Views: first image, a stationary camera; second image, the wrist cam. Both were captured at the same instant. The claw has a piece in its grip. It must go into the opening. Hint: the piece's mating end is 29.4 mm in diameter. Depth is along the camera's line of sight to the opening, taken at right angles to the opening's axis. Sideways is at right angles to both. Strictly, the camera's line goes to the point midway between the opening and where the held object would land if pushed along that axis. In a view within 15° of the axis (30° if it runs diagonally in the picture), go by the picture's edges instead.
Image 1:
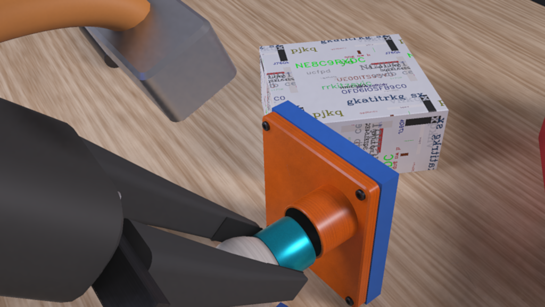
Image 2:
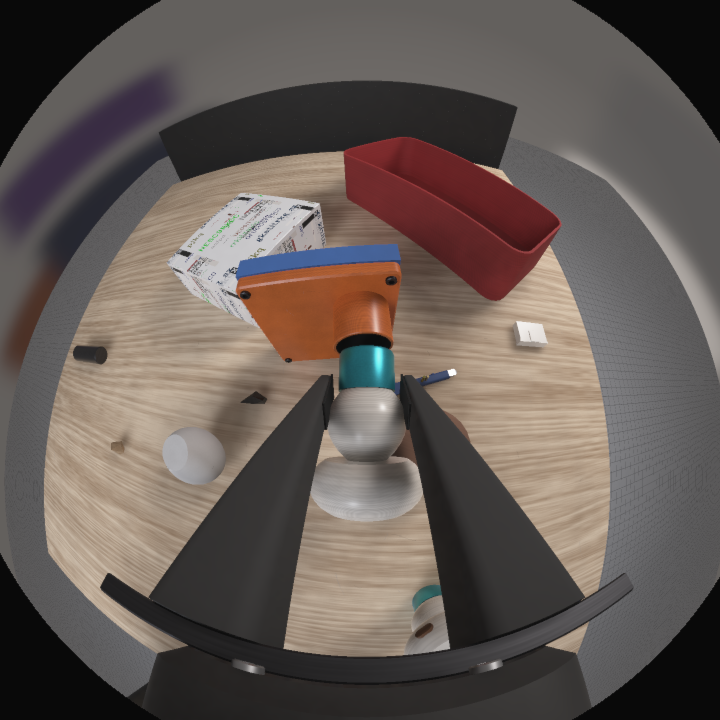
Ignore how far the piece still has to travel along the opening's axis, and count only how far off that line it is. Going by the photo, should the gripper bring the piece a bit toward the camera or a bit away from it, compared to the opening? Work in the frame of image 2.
A bit toward the camera, 1.8 mm.

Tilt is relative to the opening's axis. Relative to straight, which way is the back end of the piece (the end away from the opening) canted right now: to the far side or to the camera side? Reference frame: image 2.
Far side

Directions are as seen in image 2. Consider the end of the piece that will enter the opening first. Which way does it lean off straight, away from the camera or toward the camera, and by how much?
Toward the camera, 7°

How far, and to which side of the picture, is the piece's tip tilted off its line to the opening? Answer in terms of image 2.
4° to the right
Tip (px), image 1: (299, 239)
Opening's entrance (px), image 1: (302, 232)
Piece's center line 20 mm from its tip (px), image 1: (268, 259)
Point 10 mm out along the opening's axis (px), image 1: (288, 241)
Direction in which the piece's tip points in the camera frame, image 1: [0.81, -0.47, 0.34]
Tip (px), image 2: (366, 353)
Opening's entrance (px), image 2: (363, 347)
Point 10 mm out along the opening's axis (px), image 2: (365, 364)
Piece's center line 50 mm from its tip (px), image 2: (366, 448)
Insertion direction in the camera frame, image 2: [-0.08, -0.92, 0.39]
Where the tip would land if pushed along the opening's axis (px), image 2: (366, 348)
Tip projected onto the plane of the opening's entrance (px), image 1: (304, 236)
